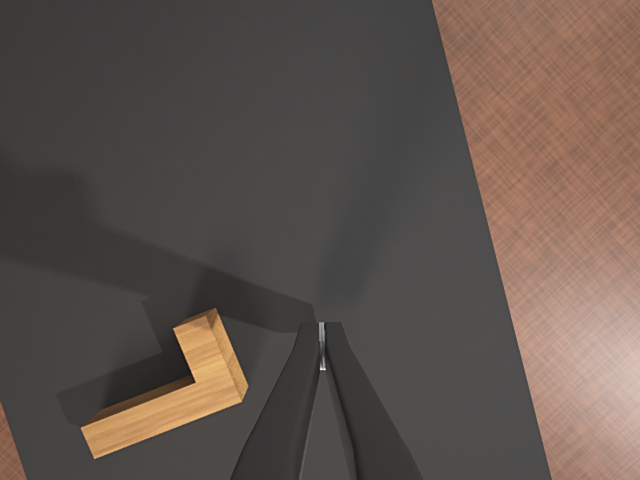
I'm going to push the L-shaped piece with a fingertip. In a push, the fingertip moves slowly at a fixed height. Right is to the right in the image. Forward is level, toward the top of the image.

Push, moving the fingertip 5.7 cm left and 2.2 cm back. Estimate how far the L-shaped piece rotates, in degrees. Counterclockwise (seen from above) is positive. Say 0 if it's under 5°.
0

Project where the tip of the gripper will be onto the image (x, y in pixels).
(200, 382)

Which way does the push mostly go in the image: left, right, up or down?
left

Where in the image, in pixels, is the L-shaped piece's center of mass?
(178, 389)

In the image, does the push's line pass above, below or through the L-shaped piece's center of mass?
Through it
